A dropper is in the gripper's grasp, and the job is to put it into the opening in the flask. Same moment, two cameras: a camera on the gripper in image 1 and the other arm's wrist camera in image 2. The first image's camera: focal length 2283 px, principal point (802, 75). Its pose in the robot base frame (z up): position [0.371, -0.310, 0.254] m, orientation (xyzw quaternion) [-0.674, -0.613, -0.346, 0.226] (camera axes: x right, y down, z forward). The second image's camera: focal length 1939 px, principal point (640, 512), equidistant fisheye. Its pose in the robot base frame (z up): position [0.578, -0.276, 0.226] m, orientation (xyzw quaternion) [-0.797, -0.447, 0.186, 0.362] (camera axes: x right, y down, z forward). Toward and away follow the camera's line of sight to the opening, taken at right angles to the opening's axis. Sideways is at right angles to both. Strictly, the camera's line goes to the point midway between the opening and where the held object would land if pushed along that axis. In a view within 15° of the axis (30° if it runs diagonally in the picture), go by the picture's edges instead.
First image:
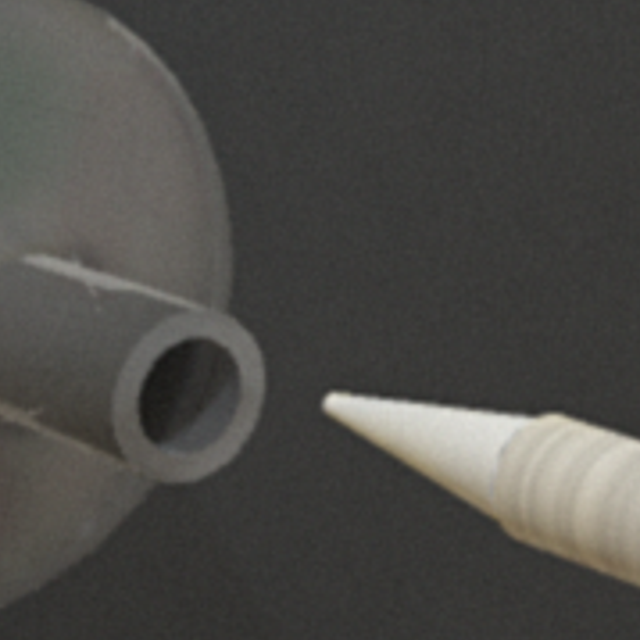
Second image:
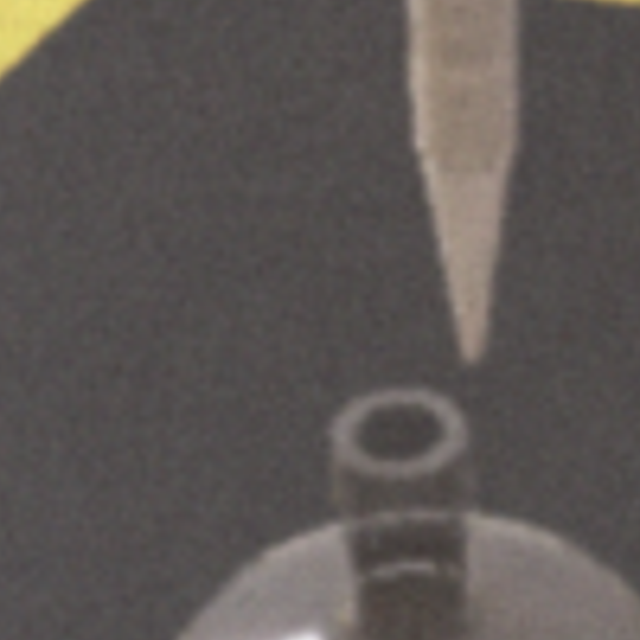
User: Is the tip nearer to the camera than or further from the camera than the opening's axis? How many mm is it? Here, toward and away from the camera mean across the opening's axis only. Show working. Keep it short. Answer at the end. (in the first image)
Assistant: The first image: tip at (332, 404), opening at (190, 396)
The second image: tip at (473, 356), opening at (398, 432)
Let g be the gap along the axis, d the offset away from the first image's camera, and s the offset downward in the first image
s ≈ -3.4 mm
In the first image it looks 11.0 mm out along the axis: 0.59 g + 0.8 d + 0.01 s = 11.0
In the second image it looks 7.5 mm out along the axis: 0.77 g - 0.07 d - 0.63 s = 7.5
Solving: g = 7.7 mm, d = 8.1 mm
Answer: Further, 8.1 mm
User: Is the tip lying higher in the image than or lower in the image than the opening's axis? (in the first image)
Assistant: Higher
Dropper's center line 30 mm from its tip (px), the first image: (574, 489)
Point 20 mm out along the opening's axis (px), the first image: (337, 451)
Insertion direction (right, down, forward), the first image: [-0.74, -0.12, 0.66]
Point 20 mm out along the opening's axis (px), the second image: (388, 278)
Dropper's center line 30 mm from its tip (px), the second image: (465, 109)
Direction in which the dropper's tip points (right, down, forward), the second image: [-0.03, 0.74, 0.67]
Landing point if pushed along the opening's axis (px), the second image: (475, 412)
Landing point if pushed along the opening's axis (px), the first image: (277, 384)
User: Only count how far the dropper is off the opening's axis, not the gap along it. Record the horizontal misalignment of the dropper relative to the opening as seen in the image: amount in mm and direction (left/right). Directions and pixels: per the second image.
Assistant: 8.3 mm right
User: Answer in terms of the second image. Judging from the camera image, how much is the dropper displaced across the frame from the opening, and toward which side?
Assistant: 8.3 mm toward the right
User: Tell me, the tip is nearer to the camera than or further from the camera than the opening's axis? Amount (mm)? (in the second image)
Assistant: Further, 2.6 mm
